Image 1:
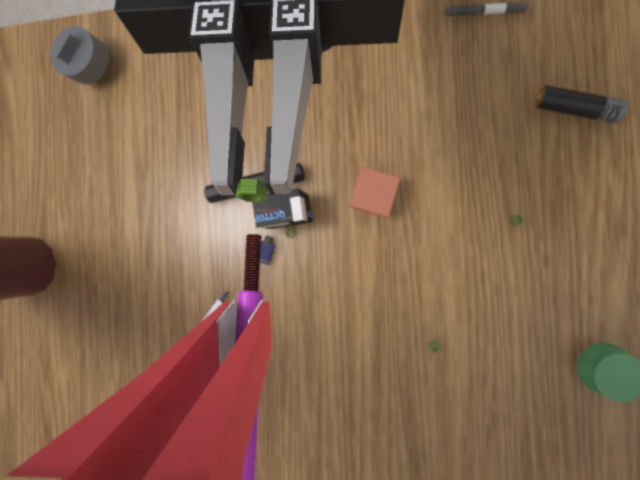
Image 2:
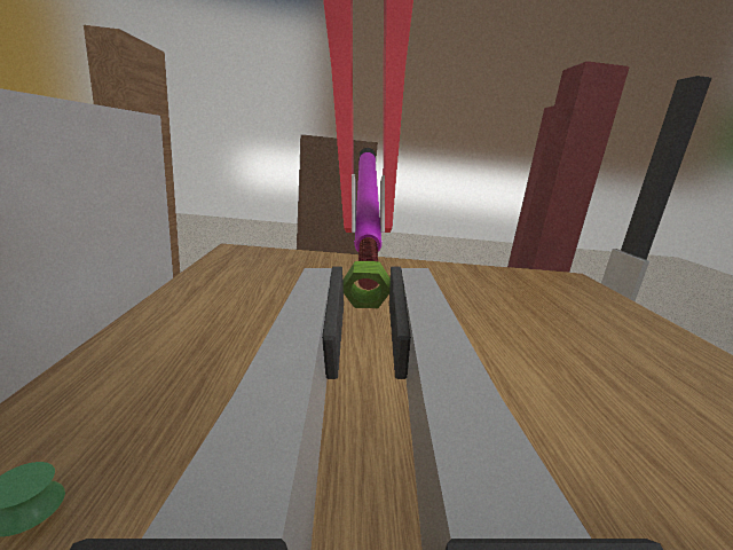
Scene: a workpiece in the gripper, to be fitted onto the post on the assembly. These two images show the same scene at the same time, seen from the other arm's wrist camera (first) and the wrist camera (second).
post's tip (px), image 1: (254, 235)
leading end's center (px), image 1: (251, 197)
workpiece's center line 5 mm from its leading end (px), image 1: (252, 184)
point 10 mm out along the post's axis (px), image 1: (255, 209)
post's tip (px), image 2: (368, 281)
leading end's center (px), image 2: (367, 278)
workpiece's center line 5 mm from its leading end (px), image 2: (366, 290)
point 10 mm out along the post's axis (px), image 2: (368, 304)
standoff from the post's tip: 11.5 mm
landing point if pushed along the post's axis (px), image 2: (367, 253)
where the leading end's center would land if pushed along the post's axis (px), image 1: (249, 229)
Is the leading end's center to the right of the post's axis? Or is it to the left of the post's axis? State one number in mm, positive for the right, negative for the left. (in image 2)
-0.3
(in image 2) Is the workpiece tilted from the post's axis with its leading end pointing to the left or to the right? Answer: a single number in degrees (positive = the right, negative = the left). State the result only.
3
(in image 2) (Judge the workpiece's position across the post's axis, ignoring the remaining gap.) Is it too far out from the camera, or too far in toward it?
Too far in toward the camera, 8.7 mm.
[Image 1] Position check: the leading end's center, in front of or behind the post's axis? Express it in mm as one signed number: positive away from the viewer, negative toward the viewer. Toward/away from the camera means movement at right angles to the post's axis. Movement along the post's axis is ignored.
-8.5
